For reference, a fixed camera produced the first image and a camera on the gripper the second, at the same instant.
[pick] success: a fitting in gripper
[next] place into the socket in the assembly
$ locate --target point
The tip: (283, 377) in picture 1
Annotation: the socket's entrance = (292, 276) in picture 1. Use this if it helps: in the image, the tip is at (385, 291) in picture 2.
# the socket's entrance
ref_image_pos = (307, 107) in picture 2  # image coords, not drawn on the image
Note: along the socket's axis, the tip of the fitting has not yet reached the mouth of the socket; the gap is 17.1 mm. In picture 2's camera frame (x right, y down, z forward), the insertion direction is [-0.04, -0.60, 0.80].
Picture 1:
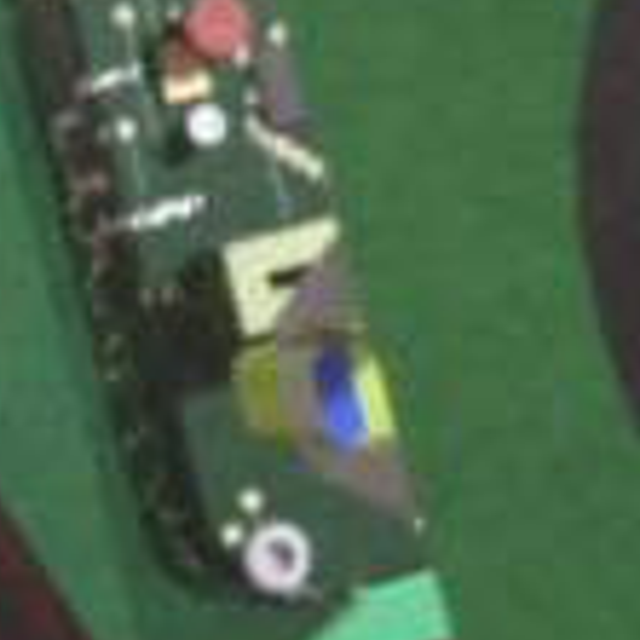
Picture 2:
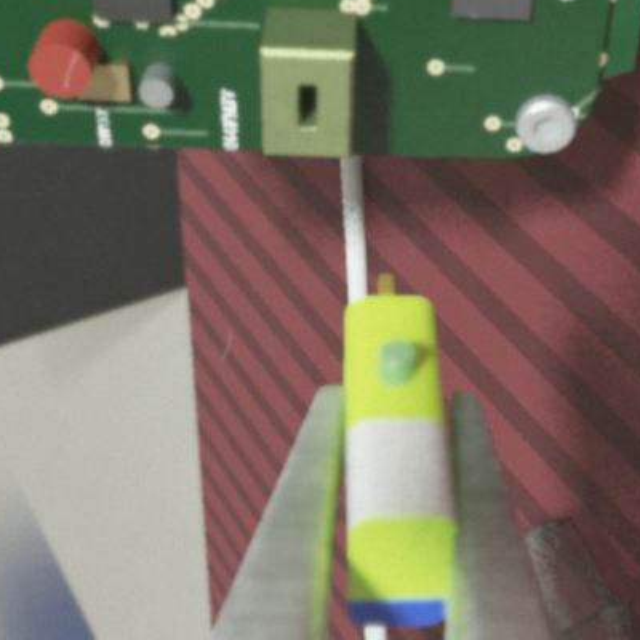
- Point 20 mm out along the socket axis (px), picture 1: (363, 260)
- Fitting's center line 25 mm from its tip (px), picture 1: (372, 379)
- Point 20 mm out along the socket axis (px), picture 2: (293, 230)
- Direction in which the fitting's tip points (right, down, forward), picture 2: [-0.08, -0.63, 0.77]
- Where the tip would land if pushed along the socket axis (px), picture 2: (386, 184)
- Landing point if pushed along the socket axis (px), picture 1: (226, 385)

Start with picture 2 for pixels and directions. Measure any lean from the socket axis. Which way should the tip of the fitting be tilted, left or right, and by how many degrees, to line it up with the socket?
Right, 3 degrees

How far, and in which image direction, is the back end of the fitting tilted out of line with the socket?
3° to the right

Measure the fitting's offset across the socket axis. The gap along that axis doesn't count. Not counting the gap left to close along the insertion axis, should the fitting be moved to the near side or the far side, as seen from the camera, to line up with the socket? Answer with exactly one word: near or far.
near

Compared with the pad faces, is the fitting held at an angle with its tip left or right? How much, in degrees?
Left, 5 degrees

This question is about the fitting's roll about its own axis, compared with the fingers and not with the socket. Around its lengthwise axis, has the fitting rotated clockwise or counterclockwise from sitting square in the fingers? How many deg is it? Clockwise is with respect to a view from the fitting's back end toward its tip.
0 degrees

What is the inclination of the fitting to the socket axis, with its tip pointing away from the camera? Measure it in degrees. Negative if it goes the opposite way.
-2

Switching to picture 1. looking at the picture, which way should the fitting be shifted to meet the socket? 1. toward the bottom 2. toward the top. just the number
2

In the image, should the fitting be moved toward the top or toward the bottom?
Top
